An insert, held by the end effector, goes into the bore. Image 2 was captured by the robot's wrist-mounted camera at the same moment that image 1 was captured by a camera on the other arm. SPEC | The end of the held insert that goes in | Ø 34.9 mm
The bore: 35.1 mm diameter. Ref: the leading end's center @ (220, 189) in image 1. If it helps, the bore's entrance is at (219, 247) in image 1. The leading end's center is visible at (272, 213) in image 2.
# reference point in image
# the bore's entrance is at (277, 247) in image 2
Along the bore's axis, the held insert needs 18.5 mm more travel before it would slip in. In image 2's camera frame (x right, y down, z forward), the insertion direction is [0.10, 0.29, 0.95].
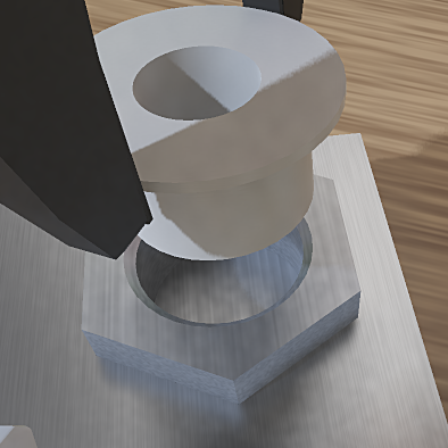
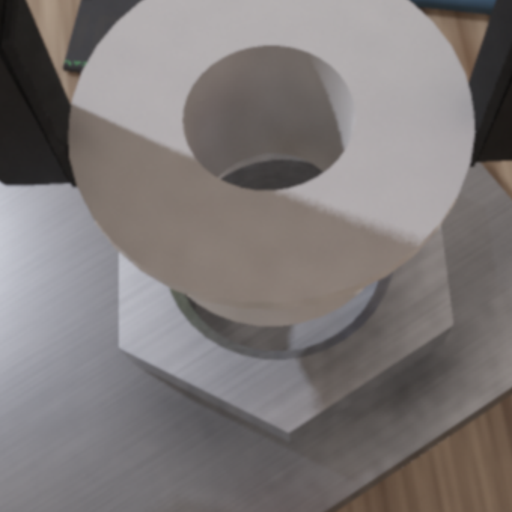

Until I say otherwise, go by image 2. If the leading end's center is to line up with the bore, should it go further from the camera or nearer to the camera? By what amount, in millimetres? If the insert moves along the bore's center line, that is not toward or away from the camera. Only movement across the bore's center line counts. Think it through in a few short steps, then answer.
Image 2: leading end at (272, 213), bore at (277, 247)
Image 1: leading end at (220, 189), bore at (219, 247)
Let g be the gap along the axis, d the offset away from image 2's camera, and s the offset to the right in image 2
s ≈ -0.1 mm
In image 2 it looks 4.9 mm out along the axis: 0.39 g + 0.92 d = 4.9
In image 1 it looks 10.6 mm out along the axis: 0.63 g + 0.39 d + 0.68 s = 10.6
Solving: g = 18.5 mm, d = -2.5 mm
Final answer: Further, 2.5 mm
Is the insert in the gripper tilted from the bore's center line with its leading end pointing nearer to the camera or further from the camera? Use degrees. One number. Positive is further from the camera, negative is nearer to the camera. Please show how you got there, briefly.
Leading end at (272, 213)
20 mm back along its center line: (268, 132)
If it were straight, that would be at (262, 141)
The difference has a component of 8.3 px further from the camera
At about 7.36 px/mm, that's 8.3 / 7.36 = 1.1 mm
Its rear end leans asin(1.1 / 20) = 3° that way, so its leading end points nearer to the camera
Final answer: -3
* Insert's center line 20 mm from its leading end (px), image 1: (201, 98)
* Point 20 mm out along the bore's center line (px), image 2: (270, 192)
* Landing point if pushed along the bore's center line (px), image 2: (279, 261)
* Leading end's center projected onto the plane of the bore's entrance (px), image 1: (230, 250)
